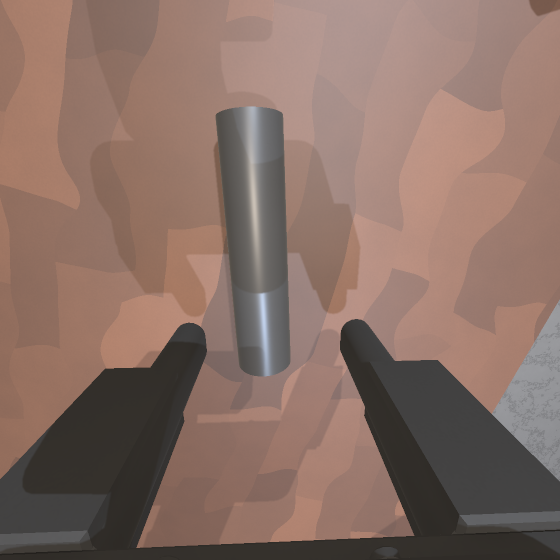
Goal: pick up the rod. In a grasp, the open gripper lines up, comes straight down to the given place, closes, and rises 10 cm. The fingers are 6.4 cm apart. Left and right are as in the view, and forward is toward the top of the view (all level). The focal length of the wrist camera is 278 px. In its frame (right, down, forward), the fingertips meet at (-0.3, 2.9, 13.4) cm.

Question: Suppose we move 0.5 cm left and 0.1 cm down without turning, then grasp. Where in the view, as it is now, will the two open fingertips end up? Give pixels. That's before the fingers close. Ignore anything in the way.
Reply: (196, 341) and (328, 338)

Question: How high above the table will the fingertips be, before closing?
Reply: 2.6 cm

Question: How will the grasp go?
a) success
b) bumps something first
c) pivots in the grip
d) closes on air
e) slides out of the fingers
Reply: e
